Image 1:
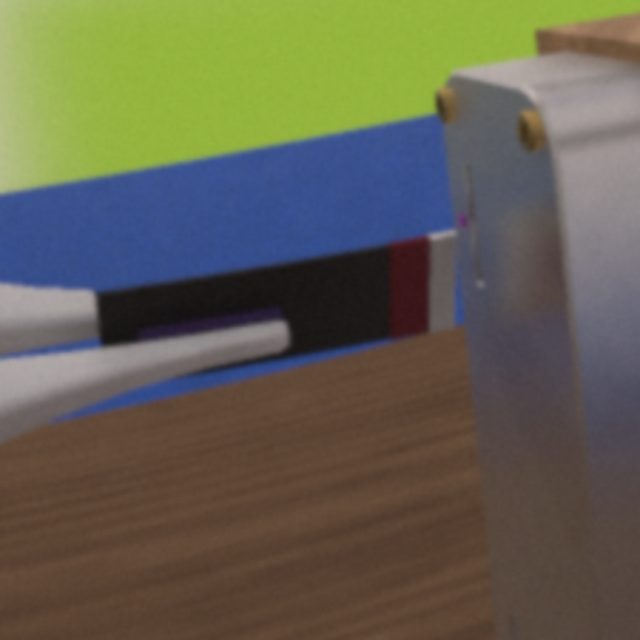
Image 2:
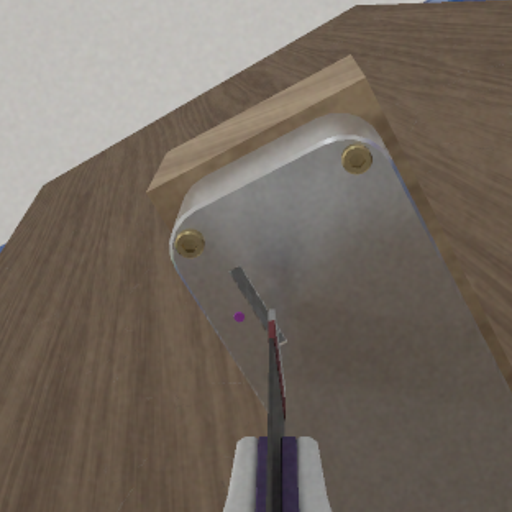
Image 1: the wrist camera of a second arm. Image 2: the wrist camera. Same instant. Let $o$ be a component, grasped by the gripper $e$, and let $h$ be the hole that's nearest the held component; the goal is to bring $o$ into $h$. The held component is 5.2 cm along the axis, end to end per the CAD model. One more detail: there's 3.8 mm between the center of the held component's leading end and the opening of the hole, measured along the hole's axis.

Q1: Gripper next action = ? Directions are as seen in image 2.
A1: Twist the component 21.7° anticlockwise, as seen from its back end. Move the component 4 mm to the left and 7 mm nearer to the camera. Then slide it straight in.

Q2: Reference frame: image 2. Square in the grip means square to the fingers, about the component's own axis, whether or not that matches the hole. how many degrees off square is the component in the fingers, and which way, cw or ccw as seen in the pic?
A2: 6.7° ccw

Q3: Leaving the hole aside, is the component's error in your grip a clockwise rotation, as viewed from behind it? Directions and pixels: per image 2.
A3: No

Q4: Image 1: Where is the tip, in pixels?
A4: [454, 279]

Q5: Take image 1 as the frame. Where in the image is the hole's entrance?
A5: [473, 225]

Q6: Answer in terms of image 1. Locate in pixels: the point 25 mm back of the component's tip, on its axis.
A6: [288, 310]

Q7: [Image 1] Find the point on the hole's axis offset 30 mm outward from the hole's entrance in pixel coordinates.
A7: [274, 261]

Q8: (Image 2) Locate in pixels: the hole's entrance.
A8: [258, 307]

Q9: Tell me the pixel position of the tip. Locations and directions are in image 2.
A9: [277, 349]

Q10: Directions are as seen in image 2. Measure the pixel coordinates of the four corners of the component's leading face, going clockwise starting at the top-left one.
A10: [268, 309], [274, 309], [285, 387], [279, 388]

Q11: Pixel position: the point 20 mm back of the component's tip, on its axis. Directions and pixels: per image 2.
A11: [277, 417]

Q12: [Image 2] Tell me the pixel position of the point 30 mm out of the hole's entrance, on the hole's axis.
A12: [253, 405]

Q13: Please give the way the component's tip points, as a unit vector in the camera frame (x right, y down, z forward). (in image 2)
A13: [0.00, -0.31, 0.95]

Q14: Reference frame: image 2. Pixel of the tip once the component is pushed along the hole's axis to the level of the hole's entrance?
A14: [277, 338]

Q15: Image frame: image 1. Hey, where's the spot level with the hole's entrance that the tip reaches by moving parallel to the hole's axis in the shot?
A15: [478, 275]
